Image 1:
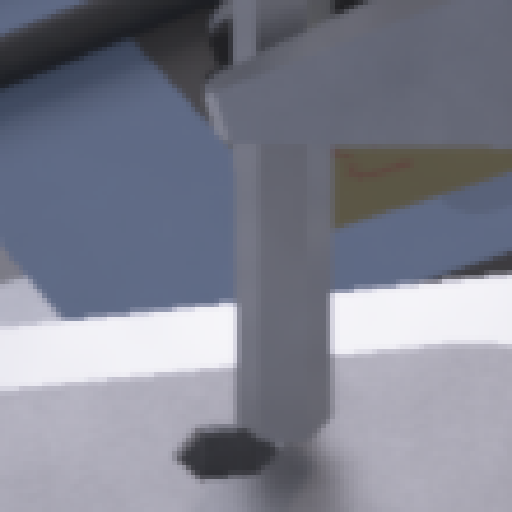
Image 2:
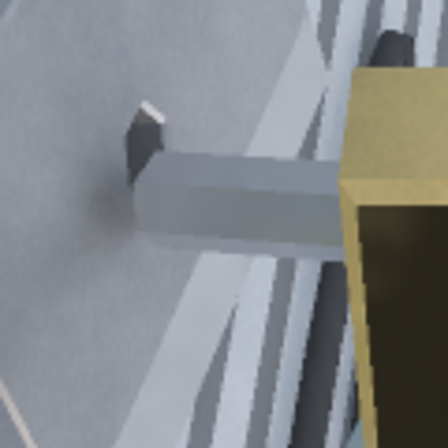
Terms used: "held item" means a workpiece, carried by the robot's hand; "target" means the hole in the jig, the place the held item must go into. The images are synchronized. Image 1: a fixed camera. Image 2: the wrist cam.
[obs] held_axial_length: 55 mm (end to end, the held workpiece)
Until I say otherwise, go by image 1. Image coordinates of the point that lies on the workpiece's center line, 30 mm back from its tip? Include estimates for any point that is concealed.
[282, 111]
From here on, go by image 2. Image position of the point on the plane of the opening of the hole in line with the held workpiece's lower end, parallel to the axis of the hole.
[131, 199]
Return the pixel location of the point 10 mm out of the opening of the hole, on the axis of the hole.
[261, 154]
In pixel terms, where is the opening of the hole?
[149, 156]
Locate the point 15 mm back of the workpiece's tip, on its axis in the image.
[319, 210]
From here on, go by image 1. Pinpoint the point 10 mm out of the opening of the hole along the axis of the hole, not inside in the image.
[214, 349]
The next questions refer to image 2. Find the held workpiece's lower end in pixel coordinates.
[152, 199]
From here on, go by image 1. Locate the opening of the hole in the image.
[227, 450]
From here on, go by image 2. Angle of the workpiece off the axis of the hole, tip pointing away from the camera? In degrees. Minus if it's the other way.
4
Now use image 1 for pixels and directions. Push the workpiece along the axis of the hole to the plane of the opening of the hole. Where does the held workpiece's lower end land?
[286, 441]
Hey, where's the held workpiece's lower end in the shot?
[284, 422]
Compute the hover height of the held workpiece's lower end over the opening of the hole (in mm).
1.9 mm
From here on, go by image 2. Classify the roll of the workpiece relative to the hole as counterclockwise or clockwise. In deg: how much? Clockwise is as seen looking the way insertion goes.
Clockwise, 2°
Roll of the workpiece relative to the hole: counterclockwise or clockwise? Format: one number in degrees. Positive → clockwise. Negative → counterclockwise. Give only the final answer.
2
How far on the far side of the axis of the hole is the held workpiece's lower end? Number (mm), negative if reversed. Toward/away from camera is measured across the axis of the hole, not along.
-3.5
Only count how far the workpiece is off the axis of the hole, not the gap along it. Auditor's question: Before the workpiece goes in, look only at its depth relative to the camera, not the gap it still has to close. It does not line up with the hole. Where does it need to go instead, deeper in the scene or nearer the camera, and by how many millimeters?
Deeper in the scene, 3.5 mm
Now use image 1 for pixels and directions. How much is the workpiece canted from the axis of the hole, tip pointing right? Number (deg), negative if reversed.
-6
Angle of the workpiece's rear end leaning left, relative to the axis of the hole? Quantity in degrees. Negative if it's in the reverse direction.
-6
